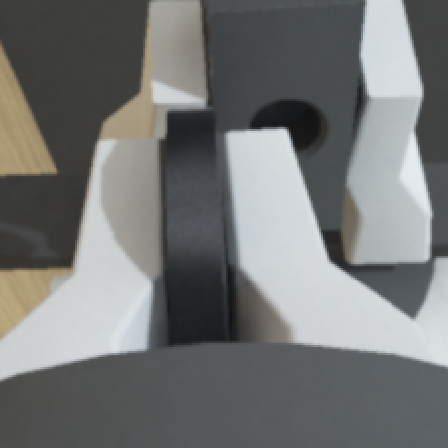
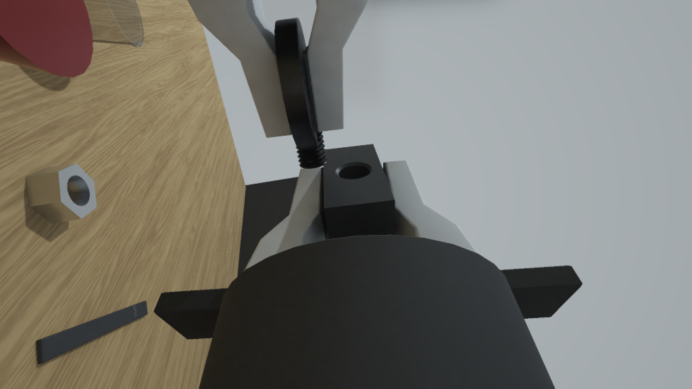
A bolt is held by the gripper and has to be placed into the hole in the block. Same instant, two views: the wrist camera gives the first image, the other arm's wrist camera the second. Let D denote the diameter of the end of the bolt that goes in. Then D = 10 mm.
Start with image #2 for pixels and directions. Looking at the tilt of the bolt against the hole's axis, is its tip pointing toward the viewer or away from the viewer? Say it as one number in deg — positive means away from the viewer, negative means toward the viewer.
-7.1
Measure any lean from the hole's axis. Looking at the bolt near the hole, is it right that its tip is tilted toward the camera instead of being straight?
Yes
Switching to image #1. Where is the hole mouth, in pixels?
(285, 133)
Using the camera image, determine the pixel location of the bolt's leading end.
(195, 150)
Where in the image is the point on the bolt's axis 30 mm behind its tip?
(199, 286)
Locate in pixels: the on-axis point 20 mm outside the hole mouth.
(301, 227)
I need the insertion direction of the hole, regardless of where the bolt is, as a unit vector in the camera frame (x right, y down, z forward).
[-0.01, -0.72, 0.69]
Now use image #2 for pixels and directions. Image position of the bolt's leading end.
(313, 164)
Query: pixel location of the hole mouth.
(353, 170)
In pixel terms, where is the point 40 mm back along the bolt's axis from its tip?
(291, 35)
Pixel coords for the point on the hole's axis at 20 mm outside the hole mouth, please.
(348, 114)
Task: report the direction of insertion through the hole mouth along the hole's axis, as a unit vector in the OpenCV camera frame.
[0.09, 0.85, 0.52]
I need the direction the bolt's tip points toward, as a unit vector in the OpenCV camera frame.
[0.12, 0.90, 0.41]
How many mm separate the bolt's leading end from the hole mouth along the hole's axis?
3.7 mm
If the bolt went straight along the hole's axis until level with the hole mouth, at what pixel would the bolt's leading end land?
(315, 173)
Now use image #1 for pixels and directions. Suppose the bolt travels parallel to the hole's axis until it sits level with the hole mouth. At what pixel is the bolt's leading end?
(194, 134)
